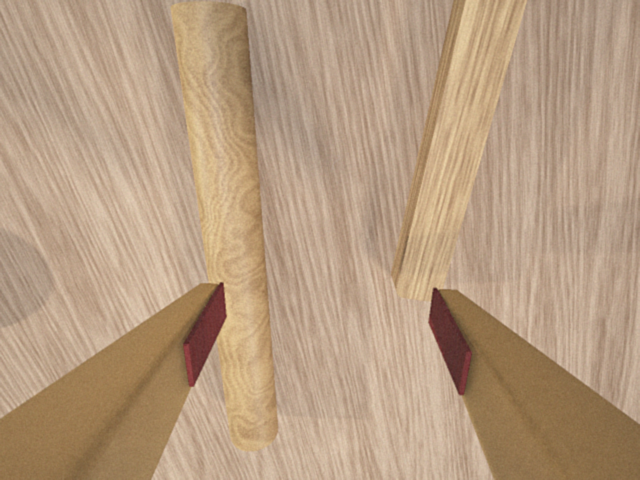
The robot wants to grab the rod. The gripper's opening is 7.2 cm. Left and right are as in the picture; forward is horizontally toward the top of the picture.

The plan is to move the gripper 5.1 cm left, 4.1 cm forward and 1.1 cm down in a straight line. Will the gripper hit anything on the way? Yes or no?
No
